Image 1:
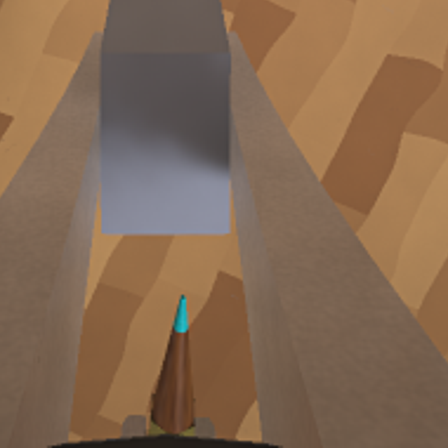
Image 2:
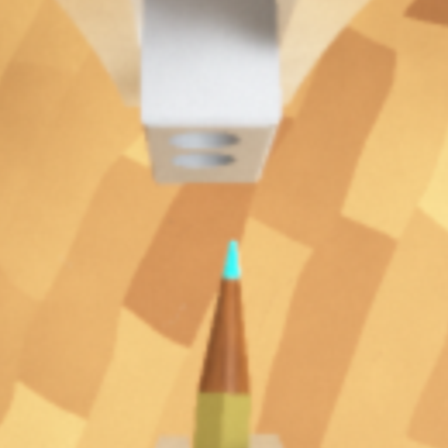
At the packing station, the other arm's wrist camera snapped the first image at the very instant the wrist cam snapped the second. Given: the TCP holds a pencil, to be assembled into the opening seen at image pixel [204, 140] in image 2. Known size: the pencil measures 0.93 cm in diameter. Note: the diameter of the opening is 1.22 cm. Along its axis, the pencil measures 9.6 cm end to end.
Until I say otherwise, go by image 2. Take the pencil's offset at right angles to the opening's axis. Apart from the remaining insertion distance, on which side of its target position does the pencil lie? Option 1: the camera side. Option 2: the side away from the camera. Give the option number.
1
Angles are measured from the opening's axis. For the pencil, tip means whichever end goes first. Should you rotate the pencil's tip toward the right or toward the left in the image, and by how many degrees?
Toward the left, 5°
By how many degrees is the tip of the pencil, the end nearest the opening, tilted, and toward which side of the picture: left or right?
5° to the right
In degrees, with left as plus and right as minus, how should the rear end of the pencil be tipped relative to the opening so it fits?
-5°
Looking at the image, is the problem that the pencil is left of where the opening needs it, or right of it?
It's right of it.
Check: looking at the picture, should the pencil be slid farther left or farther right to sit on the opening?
Farther left
